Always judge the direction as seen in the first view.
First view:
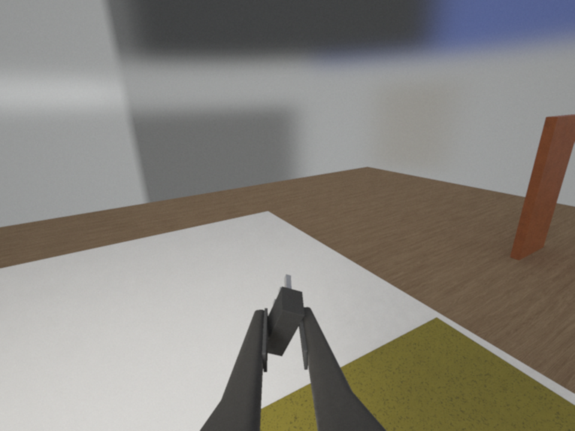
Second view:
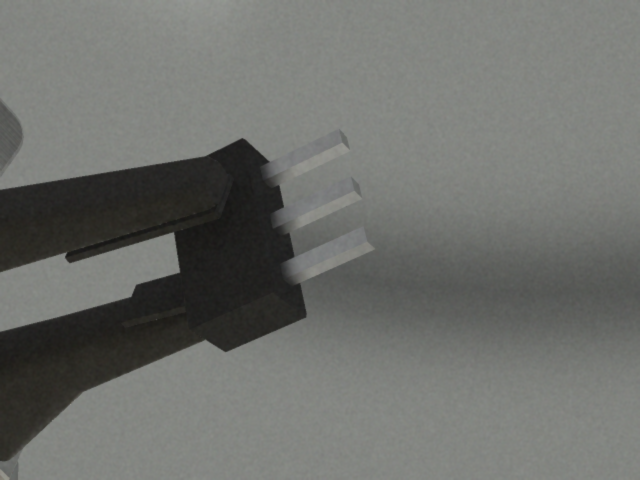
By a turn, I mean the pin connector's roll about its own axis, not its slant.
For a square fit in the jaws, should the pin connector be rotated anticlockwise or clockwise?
anticlockwise

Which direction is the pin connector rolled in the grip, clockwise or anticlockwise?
clockwise
